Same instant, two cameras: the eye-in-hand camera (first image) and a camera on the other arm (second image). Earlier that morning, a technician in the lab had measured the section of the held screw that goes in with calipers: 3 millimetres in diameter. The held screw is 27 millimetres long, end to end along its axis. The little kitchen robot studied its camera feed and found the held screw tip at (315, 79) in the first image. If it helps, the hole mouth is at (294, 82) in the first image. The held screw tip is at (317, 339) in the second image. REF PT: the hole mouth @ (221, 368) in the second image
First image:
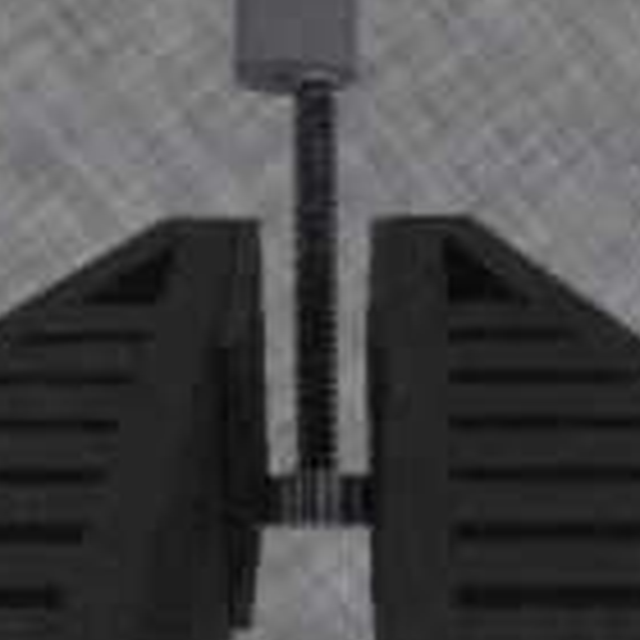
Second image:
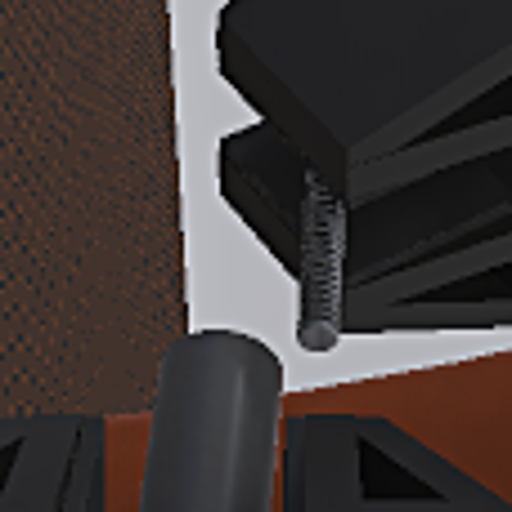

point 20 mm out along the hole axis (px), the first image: (285, 394)
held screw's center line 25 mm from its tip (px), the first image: (316, 494)
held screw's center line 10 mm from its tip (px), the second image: (322, 235)
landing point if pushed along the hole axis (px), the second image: (316, 355)
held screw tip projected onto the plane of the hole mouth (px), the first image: (315, 56)
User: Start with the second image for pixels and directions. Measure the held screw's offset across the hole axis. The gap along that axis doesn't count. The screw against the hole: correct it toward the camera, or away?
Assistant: away
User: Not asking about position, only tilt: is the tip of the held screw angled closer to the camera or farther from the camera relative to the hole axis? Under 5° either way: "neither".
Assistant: neither
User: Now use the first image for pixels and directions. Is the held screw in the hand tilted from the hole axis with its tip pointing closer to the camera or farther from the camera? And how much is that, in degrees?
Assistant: closer, 1°
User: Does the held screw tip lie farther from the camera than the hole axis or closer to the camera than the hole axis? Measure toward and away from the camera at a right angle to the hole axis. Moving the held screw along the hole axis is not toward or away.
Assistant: closer
